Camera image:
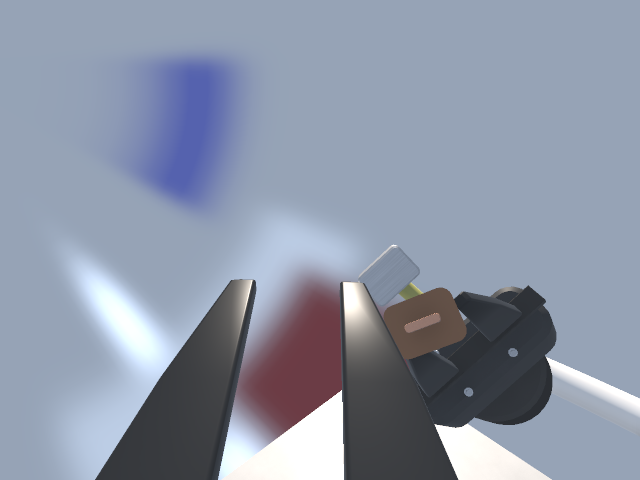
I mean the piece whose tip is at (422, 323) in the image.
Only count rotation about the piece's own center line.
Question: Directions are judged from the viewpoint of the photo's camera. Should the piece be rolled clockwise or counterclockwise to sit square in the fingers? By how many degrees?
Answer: counterclockwise, 21°
